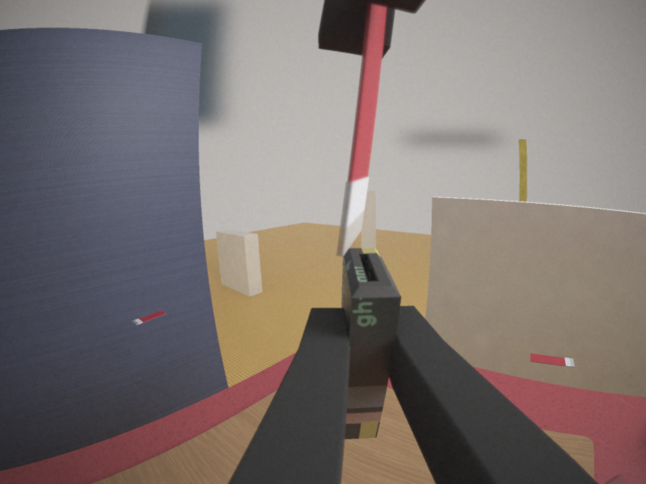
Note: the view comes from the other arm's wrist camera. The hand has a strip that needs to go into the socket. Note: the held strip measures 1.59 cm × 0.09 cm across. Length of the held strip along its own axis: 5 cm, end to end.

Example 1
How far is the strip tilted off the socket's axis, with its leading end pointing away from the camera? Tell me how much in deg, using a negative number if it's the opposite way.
-2
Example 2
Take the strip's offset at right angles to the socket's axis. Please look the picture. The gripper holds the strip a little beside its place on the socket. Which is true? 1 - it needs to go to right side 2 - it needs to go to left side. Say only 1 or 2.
1
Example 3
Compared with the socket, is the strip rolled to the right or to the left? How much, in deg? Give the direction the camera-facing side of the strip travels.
17° left
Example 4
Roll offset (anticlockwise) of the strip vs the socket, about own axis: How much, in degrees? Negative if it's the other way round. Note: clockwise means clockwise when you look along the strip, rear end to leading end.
-17
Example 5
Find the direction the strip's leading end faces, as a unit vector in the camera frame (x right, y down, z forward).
[-0.11, 0.96, 0.27]
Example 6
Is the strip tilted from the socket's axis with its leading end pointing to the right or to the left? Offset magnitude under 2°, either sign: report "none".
left
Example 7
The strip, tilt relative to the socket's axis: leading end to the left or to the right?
left
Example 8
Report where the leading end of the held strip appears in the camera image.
[350, 241]
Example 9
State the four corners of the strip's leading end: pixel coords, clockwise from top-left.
[356, 229], [361, 230], [342, 256], [336, 255]
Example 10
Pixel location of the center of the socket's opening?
[367, 265]
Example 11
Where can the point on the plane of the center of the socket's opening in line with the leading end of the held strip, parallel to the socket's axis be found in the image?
[348, 311]
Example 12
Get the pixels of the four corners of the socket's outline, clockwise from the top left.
[358, 253], [366, 253], [377, 280], [368, 280]
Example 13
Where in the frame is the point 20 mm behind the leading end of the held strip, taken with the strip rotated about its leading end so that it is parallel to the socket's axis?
[352, 113]
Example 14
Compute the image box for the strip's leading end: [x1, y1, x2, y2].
[336, 229, 361, 256]
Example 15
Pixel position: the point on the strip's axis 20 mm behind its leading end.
[367, 114]
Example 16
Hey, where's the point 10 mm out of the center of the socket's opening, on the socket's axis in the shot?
[369, 225]
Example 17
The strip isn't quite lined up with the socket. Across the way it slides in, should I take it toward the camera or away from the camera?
away
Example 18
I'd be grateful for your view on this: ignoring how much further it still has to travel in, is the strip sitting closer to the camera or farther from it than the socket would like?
closer
